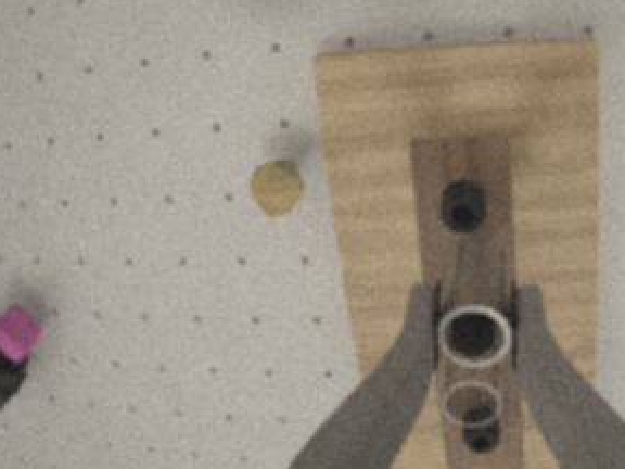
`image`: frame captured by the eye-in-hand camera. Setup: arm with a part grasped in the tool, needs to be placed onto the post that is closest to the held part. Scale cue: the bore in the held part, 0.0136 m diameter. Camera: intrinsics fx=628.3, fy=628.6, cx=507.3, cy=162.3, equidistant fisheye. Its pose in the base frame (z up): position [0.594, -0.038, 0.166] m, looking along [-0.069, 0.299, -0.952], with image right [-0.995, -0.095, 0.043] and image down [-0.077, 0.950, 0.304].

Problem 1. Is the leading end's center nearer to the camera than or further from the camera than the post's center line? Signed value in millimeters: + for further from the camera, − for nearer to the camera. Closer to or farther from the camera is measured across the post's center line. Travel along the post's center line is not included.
11.4

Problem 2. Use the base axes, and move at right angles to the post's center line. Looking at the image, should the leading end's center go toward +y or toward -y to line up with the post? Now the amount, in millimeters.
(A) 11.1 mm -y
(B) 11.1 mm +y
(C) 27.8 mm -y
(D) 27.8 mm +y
A

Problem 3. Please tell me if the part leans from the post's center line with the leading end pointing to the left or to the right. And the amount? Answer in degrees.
Right, 3 degrees

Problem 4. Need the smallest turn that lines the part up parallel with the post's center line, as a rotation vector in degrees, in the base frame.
[0, -3, 0]

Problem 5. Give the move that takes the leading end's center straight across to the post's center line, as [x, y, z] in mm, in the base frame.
[6.2, -11.1, 0.0]

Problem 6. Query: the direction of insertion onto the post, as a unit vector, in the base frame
[0.00, 0.00, -1.00]

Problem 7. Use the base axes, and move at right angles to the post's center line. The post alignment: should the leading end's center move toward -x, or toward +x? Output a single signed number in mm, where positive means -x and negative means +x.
-6.2
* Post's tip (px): (462, 216)
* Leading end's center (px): (481, 256)
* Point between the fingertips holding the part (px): (475, 306)
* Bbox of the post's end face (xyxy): [443, 199, 480, 233]
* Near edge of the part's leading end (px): (482, 229)
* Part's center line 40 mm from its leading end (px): (474, 333)
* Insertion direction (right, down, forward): [-0.04, -0.30, 0.95]
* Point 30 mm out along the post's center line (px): (459, 265)
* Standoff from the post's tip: 1.8 mm
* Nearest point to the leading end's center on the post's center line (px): (462, 218)
